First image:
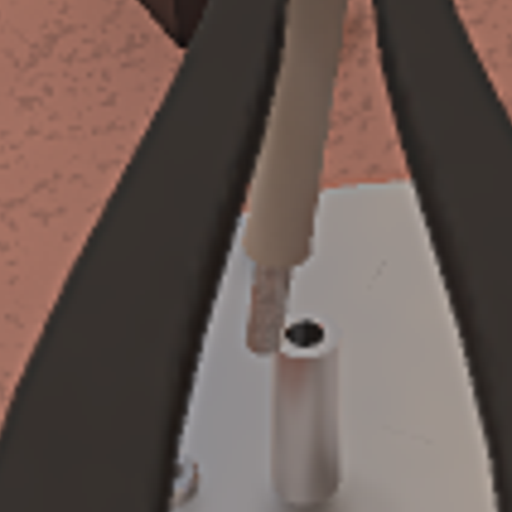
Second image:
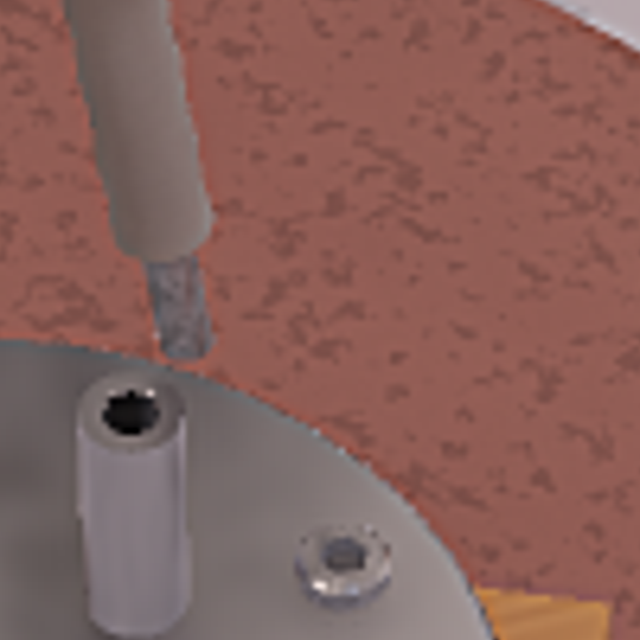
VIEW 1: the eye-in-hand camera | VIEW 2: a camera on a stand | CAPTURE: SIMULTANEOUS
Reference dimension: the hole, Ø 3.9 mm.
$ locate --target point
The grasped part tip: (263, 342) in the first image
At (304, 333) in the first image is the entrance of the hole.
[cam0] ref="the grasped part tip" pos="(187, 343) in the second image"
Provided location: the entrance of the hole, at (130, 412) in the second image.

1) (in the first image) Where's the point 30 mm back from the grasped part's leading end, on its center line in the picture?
(298, 92)

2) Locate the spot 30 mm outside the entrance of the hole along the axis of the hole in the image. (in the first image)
(303, 87)

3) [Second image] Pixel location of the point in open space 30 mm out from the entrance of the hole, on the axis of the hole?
(121, 102)

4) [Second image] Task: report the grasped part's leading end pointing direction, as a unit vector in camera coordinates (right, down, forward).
[0.11, 0.63, 0.77]

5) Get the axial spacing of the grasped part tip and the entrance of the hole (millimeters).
2 mm

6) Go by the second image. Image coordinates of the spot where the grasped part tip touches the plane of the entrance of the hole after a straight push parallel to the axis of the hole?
(187, 365)

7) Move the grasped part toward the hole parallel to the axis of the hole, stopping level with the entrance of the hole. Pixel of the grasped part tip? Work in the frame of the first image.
(263, 360)

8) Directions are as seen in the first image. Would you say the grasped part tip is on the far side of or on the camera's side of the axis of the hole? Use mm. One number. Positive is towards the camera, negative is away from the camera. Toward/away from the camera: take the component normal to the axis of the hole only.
4

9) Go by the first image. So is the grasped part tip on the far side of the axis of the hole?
No

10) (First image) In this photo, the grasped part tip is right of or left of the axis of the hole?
Left

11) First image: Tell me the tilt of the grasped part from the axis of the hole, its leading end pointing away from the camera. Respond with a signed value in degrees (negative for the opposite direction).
0.0

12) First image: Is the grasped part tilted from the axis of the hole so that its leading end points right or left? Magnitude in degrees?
Left, 7.1°
